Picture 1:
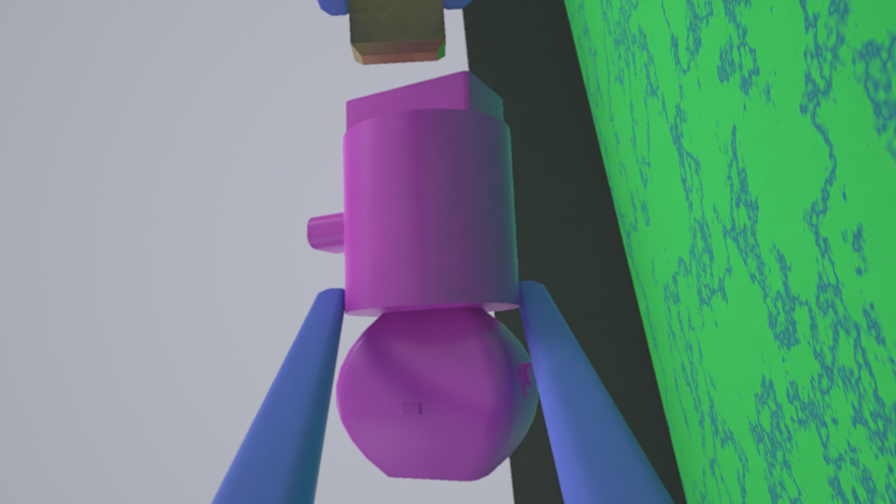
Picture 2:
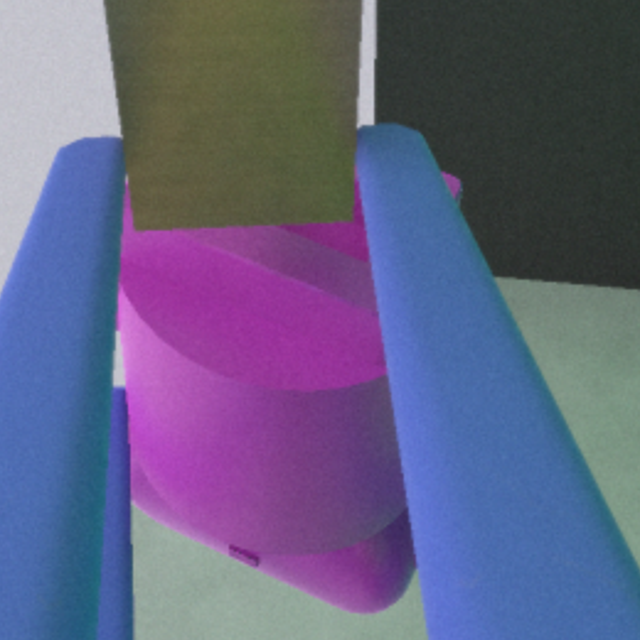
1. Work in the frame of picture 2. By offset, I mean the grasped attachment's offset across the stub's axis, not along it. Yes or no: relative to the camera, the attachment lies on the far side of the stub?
Yes

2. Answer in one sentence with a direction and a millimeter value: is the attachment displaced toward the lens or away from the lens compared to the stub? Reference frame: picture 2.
It is displaced 6.6 mm away from the lens.

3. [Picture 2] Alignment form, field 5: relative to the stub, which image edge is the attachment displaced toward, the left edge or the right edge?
Right edge

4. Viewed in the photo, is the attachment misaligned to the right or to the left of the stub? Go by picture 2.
Right

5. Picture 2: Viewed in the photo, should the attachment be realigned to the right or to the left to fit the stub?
Left

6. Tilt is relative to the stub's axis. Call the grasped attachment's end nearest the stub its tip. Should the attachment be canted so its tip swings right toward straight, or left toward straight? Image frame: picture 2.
Left

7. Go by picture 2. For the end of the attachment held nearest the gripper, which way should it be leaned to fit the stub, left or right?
right

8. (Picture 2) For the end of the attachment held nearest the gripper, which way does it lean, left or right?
left
